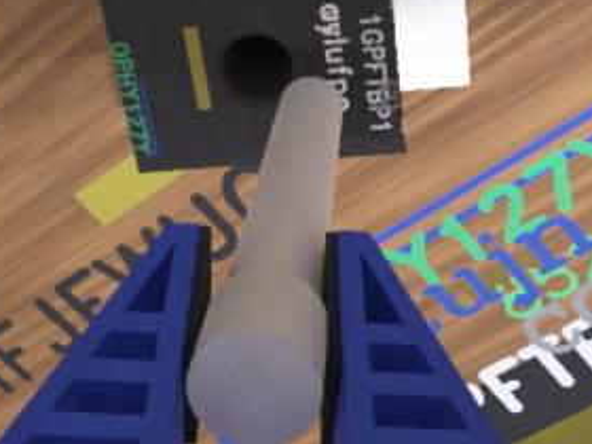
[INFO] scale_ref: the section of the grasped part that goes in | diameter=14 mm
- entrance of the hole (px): (256, 70)
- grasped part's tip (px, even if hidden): (311, 105)
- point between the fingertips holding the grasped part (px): (266, 268)
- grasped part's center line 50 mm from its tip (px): (291, 203)
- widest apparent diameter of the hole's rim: 73 px
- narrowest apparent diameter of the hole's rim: 64 px
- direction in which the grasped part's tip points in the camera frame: [0.10, -0.28, 0.96]
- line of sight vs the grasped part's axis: 20°
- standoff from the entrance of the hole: 8.6 mm
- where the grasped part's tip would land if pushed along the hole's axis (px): (312, 86)
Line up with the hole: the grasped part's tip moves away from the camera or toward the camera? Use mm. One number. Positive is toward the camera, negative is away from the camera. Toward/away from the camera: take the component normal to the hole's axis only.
+2.4
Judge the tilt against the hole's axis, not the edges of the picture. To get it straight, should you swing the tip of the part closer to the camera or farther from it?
closer
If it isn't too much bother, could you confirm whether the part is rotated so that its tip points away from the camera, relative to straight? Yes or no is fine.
Yes
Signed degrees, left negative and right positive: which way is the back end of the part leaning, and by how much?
-3°
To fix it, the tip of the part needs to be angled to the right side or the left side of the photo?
It needs to be angled to the left side.
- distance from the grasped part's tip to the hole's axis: 13.5 mm
